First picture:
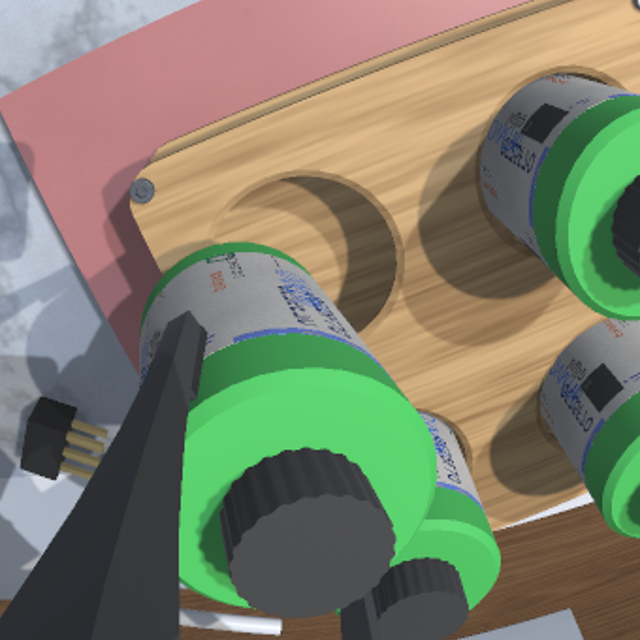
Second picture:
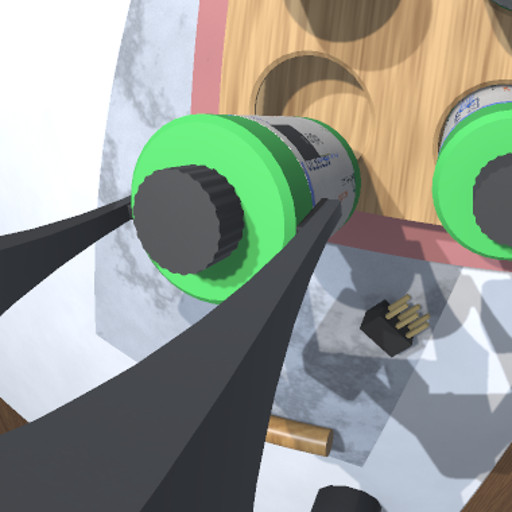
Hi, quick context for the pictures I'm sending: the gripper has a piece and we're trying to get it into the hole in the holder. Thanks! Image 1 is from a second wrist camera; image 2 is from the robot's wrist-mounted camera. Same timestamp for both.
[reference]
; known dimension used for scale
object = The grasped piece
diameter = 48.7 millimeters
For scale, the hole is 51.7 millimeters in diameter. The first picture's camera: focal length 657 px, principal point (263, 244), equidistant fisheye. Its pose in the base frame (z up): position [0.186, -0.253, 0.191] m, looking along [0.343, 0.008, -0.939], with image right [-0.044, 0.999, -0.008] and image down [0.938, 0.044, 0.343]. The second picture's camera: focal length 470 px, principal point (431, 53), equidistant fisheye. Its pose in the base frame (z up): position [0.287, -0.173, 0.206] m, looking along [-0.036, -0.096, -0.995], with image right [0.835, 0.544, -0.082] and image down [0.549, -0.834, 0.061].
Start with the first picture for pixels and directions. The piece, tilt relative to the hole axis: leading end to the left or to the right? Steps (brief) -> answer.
Leading end at (234, 331)
50 mm back along its center line: (268, 430)
If it were straight, that would be at (222, 451)
The difference has a component of 46.3 px to the right
At about 5.27 px/mm, that's 46.3 / 5.27 = 8.8 mm
Its rear end leans asin(8.8 / 50) = 10° that way, so its leading end points to the left
So: Left
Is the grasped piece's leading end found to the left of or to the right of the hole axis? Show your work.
Leading end at (234, 331), hole at (303, 270)
Gap along the axis ≈ 13.9 mm
Pushed straight in, it lands at (237, 308)
Its miss has a component of 66.5 px to the left
Scale that way ≈ 3.66 px/mm
Offset = 66.5 / 3.66 = 18.2 mm
So: Left
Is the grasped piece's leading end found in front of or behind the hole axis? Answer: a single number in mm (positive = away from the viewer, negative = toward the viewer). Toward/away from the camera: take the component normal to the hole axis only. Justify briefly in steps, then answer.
The first picture: leading end at (234, 331), hole at (303, 270)
The second picture: leading end at (301, 178), hole at (309, 118)
Let g be the gap along the axis, d the offset away from the first picture's camera, and s the offset to the right in the first picture
s ≈ -18.2 mm
In the first picture it looks 13.3 mm out along the axis: 0.38 g + 0.92 d + 0.12 s = 13.3
In the second picture it looks 14.8 mm out along the axis: 0.39 g - 0.46 d - 0.8 s = 14.8
Solving: g = 13.8 mm, d = 11.1 mm
So: 11.1
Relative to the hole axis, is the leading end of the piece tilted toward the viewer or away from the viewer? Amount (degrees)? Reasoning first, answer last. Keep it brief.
If it were straight, the piece would be seen about 28° from end-on
It's seen about 24° from end-on
Its rear end leans 28 - 24 = 4° toward the viewer, so its leading end points away from the viewer
So: 4° away
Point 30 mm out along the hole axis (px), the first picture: (309, 320)
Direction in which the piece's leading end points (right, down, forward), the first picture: [-0.17, -0.26, 0.95]
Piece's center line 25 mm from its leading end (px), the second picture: (277, 187)
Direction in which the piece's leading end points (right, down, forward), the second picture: [0.07, 0.13, 0.99]
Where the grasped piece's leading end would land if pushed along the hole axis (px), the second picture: (312, 168)
